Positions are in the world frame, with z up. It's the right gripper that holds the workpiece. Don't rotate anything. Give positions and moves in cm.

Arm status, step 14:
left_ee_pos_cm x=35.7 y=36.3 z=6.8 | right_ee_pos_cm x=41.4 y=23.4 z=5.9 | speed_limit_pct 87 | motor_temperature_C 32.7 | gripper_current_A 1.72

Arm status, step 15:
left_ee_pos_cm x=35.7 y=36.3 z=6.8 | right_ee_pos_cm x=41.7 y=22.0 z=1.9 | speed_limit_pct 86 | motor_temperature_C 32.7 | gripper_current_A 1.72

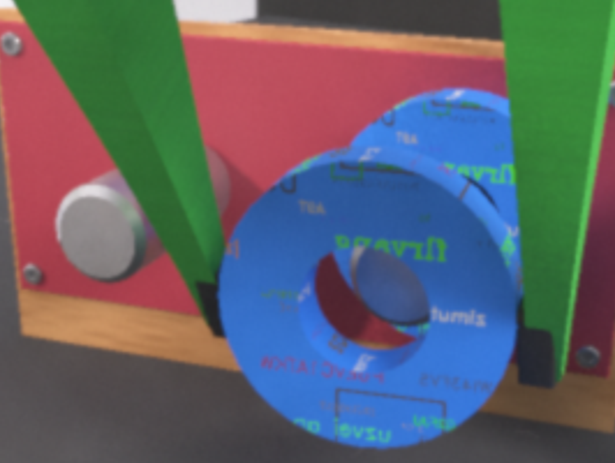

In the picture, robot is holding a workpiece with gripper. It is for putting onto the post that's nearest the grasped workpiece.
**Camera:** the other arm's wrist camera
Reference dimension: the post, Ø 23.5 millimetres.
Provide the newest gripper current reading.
1.72 A
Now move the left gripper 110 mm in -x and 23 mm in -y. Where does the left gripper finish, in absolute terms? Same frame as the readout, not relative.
x=24.7 y=34.0 z=6.8
